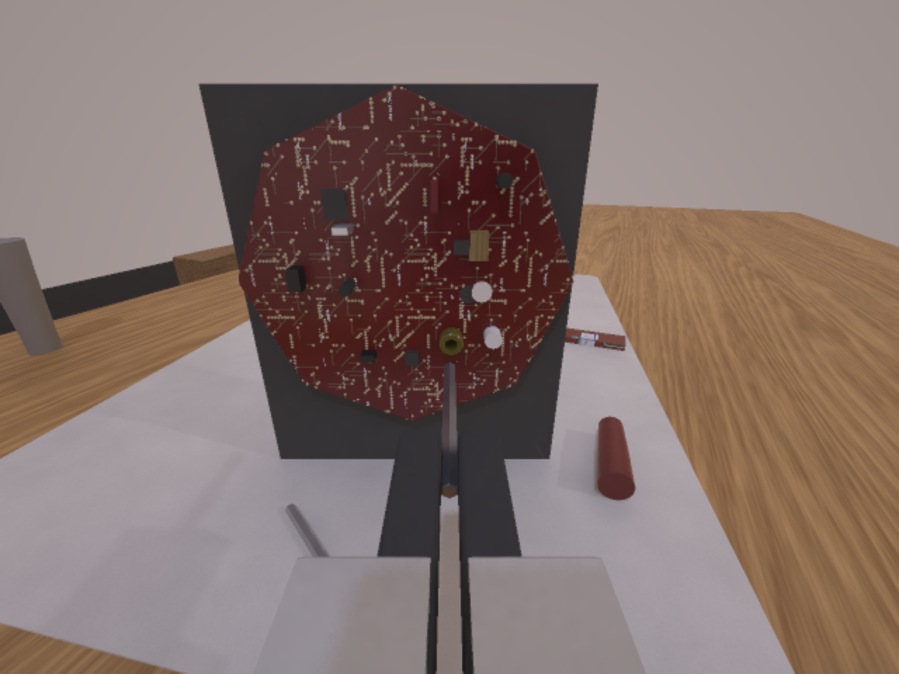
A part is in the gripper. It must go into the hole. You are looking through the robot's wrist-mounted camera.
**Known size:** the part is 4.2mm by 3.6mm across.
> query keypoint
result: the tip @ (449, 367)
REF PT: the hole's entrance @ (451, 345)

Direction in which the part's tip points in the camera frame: [0.00, -0.41, 0.91]
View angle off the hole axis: 25°
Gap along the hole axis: 18.0 mm
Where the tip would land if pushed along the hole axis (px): (449, 344)
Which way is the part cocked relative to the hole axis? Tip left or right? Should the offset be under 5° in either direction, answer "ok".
ok
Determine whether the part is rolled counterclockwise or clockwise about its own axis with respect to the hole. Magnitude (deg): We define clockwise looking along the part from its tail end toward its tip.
Hard to tell from this view: probably between 18° clockwise and 14° counterclockwise. A closer look or another angle would help.
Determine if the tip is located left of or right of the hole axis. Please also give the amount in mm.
0.8 mm left
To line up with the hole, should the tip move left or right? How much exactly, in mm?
0.8 mm right
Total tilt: 0°
